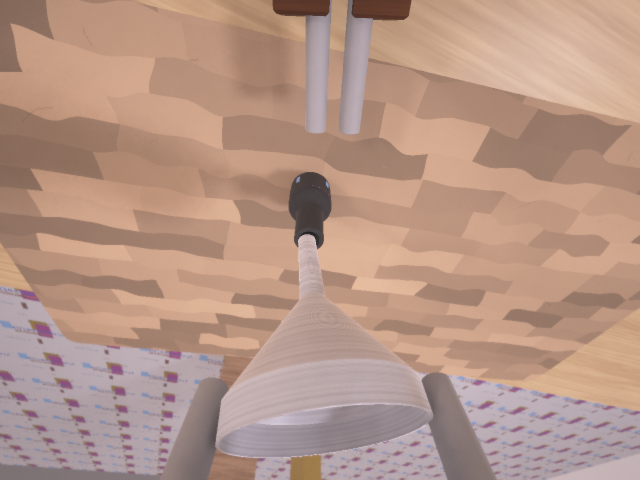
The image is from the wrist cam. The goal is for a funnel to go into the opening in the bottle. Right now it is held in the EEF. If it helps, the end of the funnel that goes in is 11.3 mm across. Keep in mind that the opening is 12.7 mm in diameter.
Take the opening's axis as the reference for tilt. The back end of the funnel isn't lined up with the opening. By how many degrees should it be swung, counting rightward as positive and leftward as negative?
-6°
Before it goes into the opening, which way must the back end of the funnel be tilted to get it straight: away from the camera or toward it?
The back end must be tilted 6° toward the camera.
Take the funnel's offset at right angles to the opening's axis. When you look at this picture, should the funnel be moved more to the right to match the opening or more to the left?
right
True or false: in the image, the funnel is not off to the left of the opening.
False
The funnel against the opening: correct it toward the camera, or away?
away
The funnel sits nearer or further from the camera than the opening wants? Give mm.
Nearer, 8.6 mm.
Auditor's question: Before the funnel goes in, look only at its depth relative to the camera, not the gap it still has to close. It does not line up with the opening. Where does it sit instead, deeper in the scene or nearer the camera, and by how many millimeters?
Nearer the camera, 8.6 mm
